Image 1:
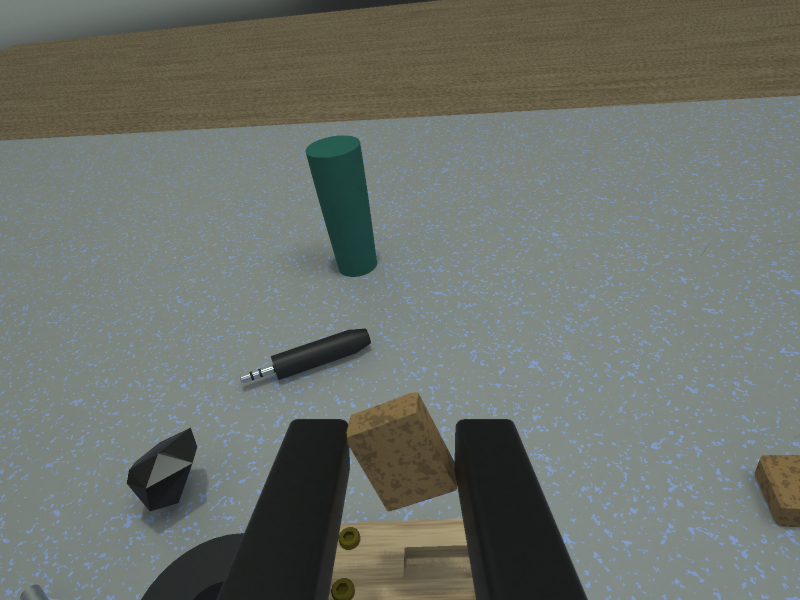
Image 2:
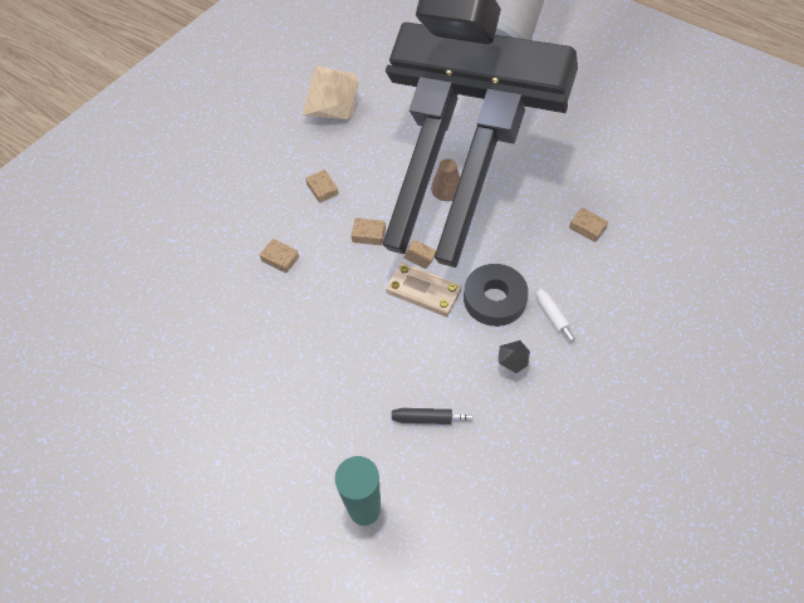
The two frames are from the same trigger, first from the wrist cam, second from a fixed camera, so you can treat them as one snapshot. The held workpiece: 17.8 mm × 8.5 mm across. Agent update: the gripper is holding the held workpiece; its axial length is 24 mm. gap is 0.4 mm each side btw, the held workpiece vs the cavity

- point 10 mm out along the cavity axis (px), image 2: [416, 276]
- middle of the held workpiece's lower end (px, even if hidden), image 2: [416, 258]
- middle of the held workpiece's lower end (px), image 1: [424, 491]
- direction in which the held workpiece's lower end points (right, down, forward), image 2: [-0.19, 0.18, 0.97]
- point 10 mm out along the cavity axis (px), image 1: [434, 542]
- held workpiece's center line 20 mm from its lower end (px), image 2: [422, 251]
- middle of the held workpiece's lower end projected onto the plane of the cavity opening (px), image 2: [417, 284]
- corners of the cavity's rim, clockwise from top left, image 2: [408, 274], [430, 283], [425, 293], [402, 284]

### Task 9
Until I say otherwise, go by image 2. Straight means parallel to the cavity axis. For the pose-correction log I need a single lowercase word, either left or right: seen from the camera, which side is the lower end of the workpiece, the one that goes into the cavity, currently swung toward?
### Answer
left

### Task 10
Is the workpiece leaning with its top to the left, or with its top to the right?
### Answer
Top to the right
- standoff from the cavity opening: 33 mm
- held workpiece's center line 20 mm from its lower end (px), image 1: [388, 426]

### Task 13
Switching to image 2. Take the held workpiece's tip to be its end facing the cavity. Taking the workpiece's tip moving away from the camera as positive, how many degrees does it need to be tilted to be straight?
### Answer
-21°
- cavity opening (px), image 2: [416, 284]
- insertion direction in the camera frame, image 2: [0.00, 0.52, 0.85]
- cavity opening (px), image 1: [437, 562]
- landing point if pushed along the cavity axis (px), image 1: [437, 563]
